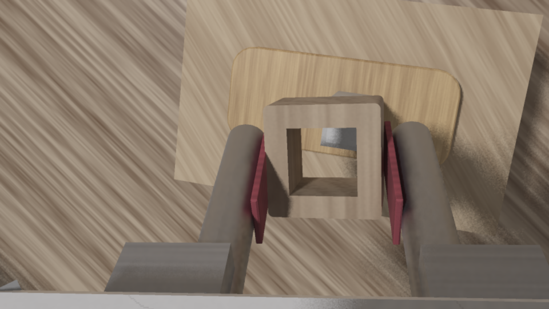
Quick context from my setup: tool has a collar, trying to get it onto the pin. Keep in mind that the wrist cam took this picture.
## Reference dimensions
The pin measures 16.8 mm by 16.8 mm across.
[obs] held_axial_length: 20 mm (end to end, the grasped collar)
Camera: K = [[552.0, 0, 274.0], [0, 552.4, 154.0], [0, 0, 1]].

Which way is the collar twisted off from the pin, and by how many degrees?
Counterclockwise, 9°
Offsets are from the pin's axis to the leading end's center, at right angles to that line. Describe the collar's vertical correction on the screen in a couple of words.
Move it down
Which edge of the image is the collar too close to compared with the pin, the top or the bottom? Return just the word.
top
